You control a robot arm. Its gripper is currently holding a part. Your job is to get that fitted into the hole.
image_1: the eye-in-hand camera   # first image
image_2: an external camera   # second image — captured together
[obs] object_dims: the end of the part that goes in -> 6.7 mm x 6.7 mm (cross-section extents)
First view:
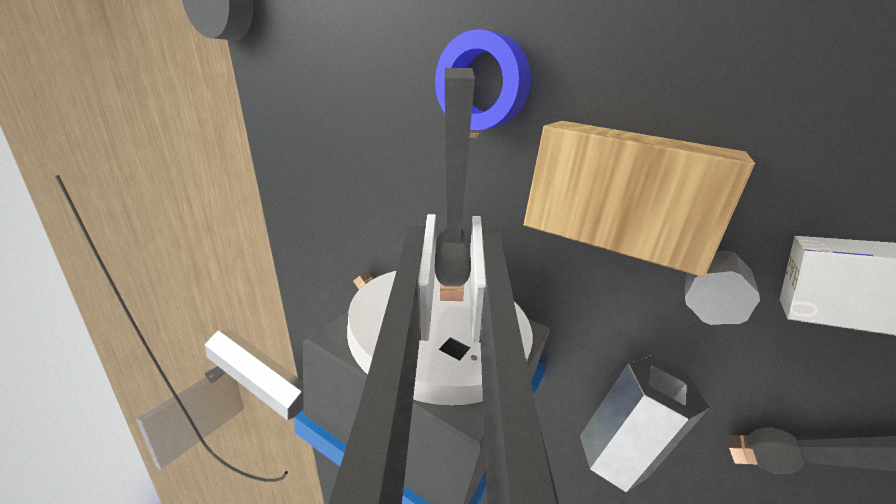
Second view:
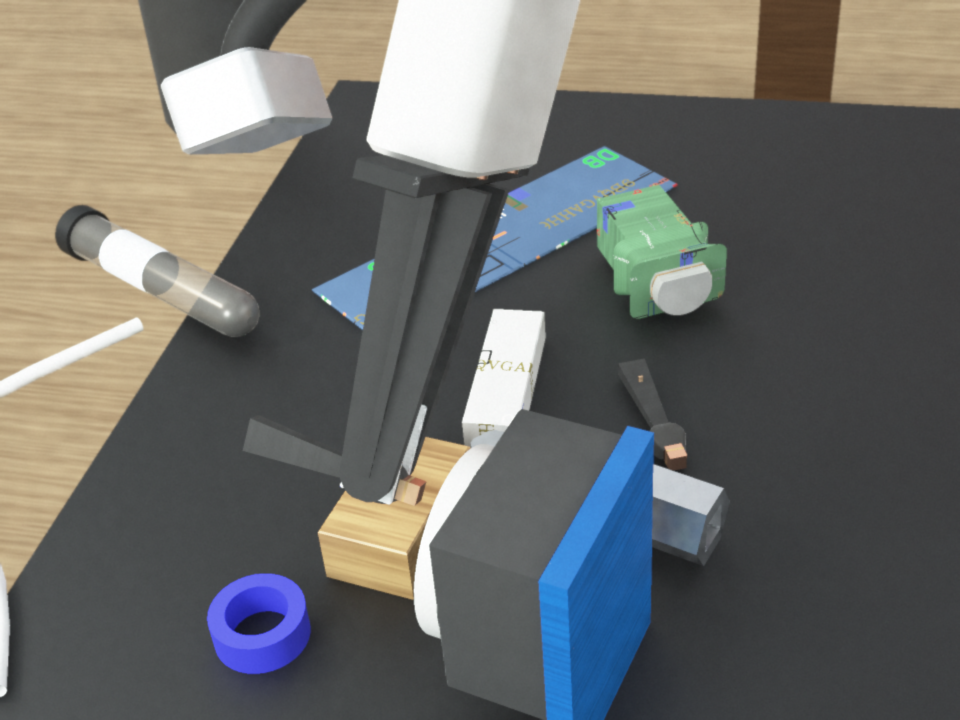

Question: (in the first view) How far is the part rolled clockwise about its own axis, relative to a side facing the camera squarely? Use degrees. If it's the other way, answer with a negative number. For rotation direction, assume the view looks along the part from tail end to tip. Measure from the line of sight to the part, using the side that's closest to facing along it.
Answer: -1.6
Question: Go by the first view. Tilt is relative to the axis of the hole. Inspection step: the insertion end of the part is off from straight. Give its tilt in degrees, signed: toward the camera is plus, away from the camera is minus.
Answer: -7.3°
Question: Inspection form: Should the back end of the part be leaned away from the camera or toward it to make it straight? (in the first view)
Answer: The back end should be leaned 7.3° away from the camera.
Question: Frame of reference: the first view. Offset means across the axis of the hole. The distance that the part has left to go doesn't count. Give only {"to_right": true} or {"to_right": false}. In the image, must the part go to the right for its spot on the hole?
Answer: {"to_right": true}
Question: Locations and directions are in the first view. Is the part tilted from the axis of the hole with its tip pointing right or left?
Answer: Right
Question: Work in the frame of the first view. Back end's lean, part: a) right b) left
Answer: b
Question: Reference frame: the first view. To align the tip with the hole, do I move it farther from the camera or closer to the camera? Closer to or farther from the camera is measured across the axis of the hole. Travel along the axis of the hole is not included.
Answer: Closer
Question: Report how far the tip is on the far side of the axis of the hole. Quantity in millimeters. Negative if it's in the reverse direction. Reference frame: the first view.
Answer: 4
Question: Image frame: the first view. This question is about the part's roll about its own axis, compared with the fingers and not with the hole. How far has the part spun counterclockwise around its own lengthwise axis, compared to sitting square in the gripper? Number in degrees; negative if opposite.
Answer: 1.6
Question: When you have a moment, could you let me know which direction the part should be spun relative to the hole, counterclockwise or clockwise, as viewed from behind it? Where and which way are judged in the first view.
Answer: Clockwise
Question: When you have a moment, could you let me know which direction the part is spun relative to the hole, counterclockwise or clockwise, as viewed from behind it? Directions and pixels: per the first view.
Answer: Counterclockwise
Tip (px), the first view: [451, 293]
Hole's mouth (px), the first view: [454, 348]
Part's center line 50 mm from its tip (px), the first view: [457, 123]
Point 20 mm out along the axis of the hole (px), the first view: [466, 294]
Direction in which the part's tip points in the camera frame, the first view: [-0.02, 0.83, 0.56]
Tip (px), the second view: [420, 493]
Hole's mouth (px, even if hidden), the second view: [474, 489]
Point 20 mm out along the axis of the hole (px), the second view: [417, 473]
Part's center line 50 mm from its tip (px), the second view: [279, 443]
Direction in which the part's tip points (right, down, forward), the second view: [0.93, 0.31, -0.22]
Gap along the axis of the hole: 16 mm
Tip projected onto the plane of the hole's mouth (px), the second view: [466, 507]
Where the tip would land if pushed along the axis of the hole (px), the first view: [443, 336]
